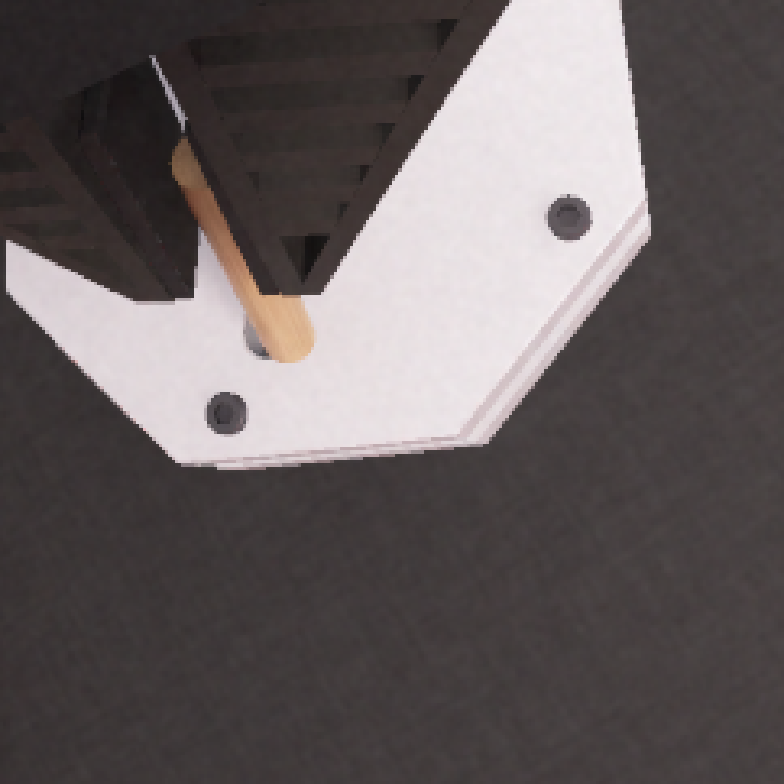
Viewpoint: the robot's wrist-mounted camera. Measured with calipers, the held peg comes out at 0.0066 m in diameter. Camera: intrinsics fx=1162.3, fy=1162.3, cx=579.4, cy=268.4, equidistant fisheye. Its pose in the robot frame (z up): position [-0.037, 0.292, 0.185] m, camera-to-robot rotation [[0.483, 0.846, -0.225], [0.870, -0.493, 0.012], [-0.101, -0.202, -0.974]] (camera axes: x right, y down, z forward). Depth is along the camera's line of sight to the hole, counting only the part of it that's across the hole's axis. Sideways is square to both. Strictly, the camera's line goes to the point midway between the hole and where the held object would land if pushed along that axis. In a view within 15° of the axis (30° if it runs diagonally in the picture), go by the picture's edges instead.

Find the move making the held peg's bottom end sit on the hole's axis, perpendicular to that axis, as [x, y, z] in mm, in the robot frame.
[-2.7, -2.4, 0.0]

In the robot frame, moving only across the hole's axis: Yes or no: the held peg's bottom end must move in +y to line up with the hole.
No

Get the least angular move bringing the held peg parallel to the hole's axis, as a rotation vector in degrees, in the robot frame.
[14, 9, 0]

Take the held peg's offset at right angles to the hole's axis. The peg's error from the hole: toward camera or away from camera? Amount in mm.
Toward camera, 3.6 mm.

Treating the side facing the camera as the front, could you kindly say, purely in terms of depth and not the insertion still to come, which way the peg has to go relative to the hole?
Toward the back

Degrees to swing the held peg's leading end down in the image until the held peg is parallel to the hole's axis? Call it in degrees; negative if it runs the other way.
-16

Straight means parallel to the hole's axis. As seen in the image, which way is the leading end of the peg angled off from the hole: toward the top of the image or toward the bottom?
bottom

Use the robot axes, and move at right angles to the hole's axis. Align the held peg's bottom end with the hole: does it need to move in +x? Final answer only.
No

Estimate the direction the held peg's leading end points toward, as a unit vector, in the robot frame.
[0.15, -0.24, -0.96]

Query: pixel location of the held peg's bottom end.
(289, 338)

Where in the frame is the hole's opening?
(267, 330)

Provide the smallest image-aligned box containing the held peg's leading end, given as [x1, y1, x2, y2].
[263, 313, 315, 363]

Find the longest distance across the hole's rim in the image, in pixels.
55 px

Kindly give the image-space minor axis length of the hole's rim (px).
50 px

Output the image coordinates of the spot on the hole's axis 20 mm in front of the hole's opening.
(203, 302)

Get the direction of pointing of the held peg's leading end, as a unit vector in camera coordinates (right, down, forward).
[-0.04, 0.44, 0.90]

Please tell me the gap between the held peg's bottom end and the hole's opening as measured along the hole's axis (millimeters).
1.1 mm

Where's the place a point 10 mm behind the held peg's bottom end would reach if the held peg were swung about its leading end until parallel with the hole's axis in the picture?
(260, 325)

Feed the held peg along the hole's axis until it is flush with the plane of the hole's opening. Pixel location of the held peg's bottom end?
(292, 339)
